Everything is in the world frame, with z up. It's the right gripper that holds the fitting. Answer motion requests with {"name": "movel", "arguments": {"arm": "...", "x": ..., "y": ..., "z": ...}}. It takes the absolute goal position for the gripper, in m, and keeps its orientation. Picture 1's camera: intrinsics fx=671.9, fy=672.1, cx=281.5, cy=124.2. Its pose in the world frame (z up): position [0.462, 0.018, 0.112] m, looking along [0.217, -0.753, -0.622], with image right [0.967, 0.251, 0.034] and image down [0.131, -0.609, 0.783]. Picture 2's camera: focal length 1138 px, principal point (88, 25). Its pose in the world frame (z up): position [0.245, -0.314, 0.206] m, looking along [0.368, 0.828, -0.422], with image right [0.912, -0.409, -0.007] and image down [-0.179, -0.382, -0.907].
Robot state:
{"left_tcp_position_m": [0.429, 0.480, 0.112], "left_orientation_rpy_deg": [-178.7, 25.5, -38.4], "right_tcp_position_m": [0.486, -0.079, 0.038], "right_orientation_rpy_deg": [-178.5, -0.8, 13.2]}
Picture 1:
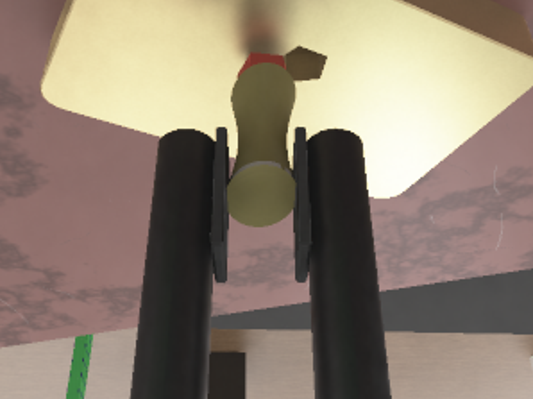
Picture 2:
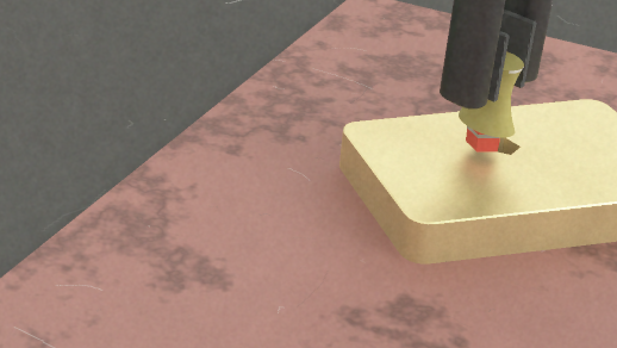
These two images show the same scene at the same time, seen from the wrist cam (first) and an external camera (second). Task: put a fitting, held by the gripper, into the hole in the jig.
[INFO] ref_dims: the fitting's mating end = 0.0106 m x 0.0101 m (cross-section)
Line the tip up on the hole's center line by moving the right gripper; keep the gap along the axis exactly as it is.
{"name": "movel", "arguments": {"arm": "right", "x": 0.494, "y": -0.079, "z": 0.038}}
